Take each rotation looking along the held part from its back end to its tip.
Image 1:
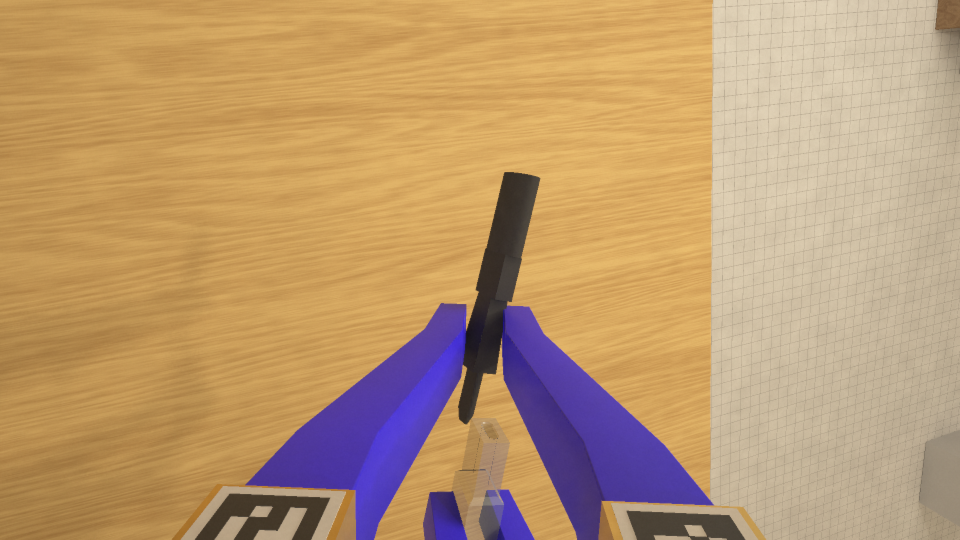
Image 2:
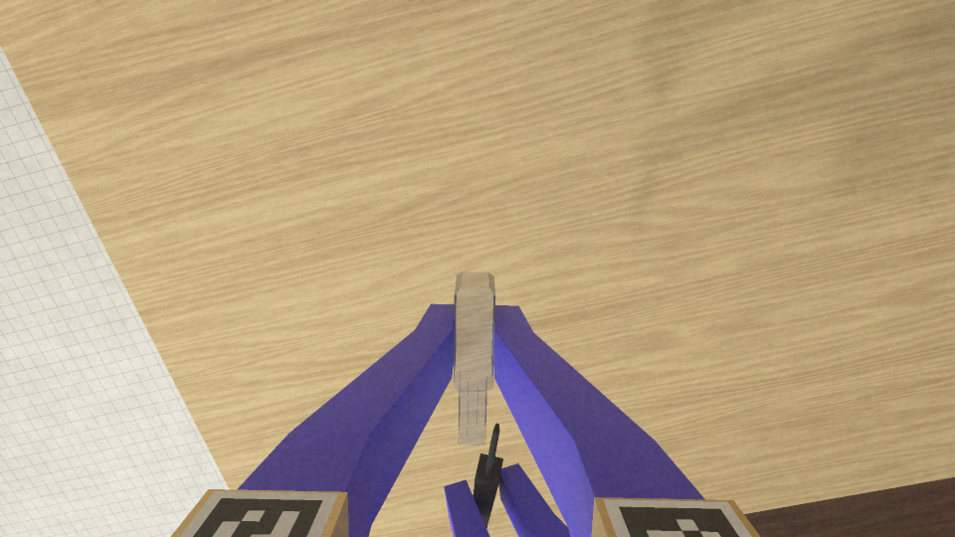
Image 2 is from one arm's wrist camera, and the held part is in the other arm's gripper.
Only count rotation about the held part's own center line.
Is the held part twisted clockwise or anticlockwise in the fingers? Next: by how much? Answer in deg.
28° anticlockwise
